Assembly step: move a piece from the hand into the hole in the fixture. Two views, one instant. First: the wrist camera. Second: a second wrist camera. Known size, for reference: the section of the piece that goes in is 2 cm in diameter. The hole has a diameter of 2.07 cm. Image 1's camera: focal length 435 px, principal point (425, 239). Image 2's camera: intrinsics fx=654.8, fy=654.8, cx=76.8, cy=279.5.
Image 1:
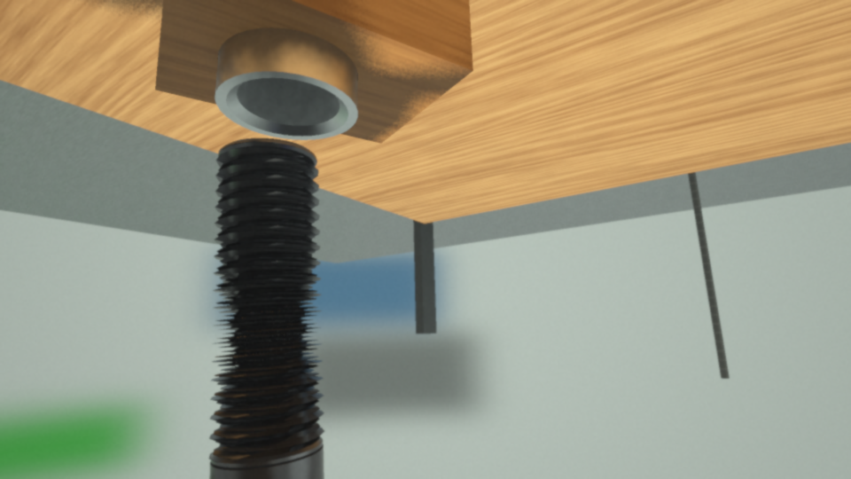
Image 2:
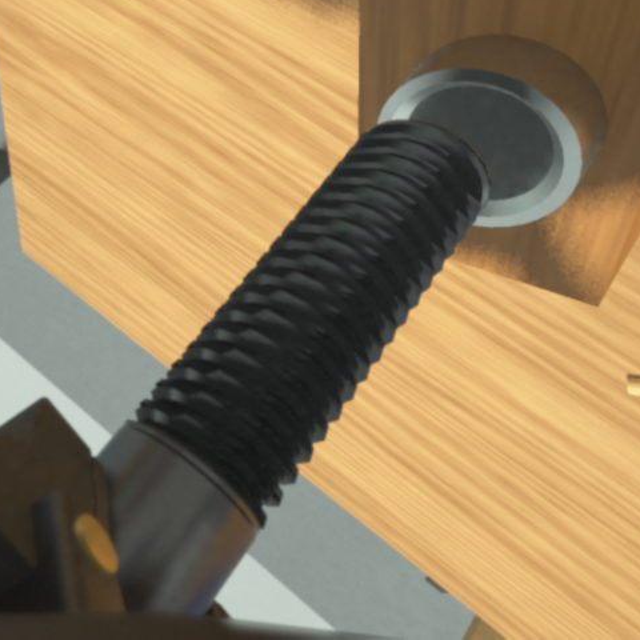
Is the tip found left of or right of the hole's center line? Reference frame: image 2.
Left

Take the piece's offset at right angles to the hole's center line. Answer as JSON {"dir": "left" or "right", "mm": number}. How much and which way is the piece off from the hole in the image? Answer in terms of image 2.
{"dir": "left", "mm": 4}

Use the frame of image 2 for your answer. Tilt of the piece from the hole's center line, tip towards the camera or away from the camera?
Towards

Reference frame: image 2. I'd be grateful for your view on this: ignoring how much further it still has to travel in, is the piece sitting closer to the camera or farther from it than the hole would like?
closer

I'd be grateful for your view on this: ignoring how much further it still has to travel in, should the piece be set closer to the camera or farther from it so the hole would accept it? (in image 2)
farther
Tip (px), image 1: (269, 156)
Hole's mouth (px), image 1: (289, 110)
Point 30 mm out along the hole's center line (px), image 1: (283, 251)
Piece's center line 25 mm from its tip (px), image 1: (269, 276)
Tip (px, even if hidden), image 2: (419, 172)
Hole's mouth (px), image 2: (468, 153)
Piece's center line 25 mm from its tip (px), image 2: (328, 292)
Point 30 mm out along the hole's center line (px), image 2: (366, 285)
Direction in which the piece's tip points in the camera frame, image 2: [0.65, -0.69, 0.32]
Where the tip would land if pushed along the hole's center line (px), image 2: (451, 132)
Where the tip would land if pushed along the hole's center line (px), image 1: (271, 112)

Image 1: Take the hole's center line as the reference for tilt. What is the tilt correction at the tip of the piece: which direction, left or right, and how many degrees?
Right, 2°

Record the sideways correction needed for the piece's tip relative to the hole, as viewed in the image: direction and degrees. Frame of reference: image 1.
Right, 2°

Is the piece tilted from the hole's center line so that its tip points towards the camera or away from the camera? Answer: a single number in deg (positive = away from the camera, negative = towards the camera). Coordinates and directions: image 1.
0
